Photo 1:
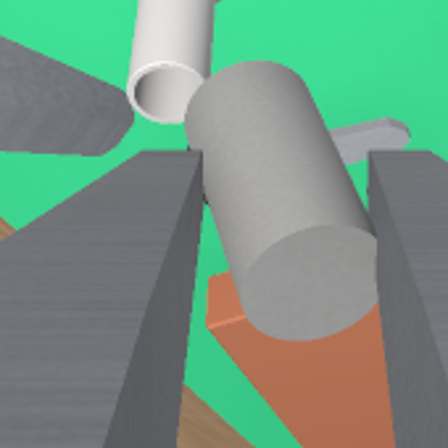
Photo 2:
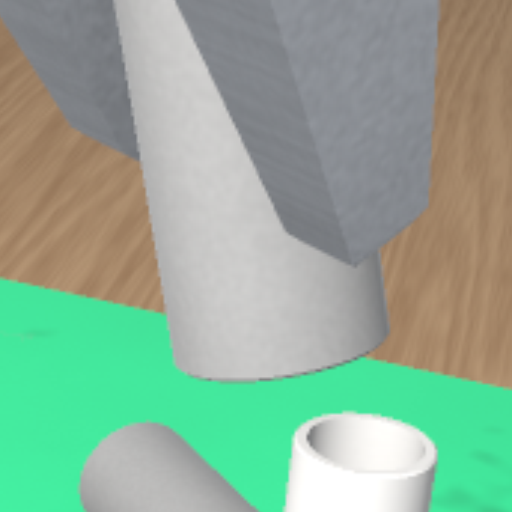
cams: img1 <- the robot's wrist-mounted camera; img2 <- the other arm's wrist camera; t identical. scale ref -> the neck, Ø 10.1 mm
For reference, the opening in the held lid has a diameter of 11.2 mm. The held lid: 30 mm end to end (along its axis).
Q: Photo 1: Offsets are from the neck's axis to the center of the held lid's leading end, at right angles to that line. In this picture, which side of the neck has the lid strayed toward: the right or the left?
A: It has strayed toward the right.

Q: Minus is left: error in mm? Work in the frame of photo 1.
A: 9.9 mm

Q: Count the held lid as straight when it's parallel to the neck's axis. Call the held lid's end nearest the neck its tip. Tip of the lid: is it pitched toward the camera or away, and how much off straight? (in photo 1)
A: Away, 8°

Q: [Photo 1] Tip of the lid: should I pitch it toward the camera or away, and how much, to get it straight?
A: Toward, 8°

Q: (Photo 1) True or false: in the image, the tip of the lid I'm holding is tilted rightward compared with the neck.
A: False

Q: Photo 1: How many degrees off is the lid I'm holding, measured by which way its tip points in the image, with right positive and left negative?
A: -14°
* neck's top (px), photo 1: [167, 94]
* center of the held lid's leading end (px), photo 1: [248, 114]
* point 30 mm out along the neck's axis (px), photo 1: [148, 284]
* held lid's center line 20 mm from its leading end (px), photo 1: [290, 220]
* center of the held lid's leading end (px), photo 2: [281, 348]
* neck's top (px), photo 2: [365, 443]
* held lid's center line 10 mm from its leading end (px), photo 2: [261, 215]
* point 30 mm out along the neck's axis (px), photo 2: [426, 21]
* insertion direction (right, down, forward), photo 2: [-0.04, 0.88, 0.46]
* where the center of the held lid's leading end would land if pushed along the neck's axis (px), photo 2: [276, 389]
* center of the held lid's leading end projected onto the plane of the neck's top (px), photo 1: [248, 95]

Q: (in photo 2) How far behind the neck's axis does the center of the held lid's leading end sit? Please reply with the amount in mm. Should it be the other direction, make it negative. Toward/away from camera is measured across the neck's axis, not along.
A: 7.2
